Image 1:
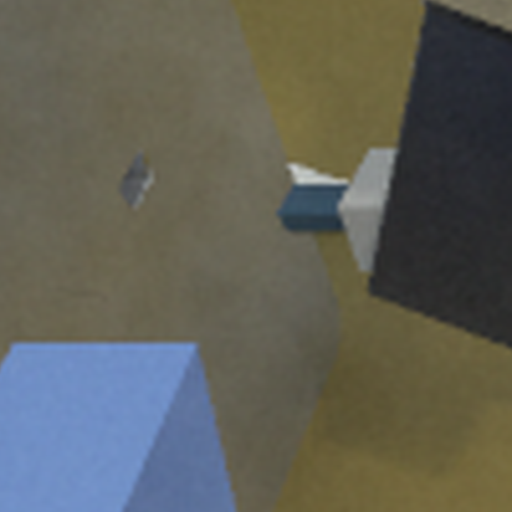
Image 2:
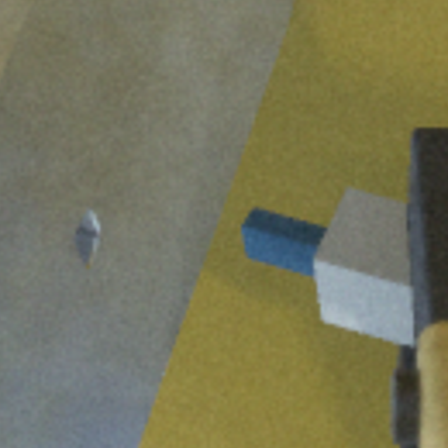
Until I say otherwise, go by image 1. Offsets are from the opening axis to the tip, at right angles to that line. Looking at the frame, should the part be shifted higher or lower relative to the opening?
Higher
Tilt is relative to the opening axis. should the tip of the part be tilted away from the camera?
no
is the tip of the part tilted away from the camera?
yes
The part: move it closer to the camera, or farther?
Closer
